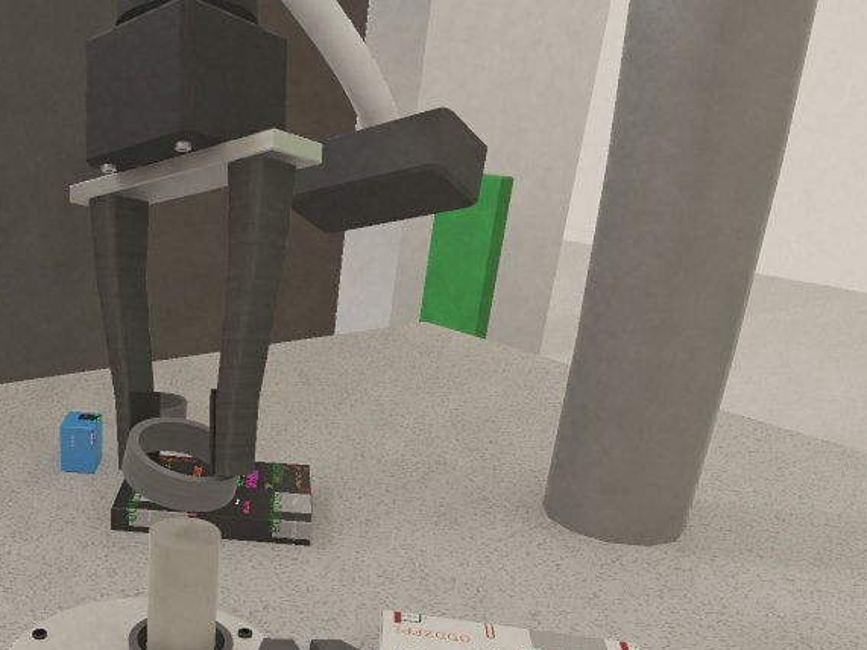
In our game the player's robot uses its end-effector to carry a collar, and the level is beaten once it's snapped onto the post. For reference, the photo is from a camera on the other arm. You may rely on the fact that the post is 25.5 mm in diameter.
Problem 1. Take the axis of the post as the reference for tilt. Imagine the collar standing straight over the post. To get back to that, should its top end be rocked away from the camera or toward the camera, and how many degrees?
Away from the camera, 9 degrees.
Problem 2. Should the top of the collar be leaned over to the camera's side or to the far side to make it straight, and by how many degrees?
To the far side, 9 degrees.
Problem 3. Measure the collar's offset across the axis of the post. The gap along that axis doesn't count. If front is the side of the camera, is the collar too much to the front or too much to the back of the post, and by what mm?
Too much to the front, 4.9 mm.
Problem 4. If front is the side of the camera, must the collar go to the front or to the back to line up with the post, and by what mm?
To the back, 4.9 mm.
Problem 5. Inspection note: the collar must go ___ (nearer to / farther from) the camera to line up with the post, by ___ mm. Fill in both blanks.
Farther from, 4.9 mm
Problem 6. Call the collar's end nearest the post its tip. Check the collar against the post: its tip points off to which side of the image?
Left
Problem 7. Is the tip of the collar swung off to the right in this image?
No.
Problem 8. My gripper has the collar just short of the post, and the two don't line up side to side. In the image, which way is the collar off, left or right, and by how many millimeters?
Left, 2.9 mm
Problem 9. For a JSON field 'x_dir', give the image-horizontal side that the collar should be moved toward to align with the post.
right
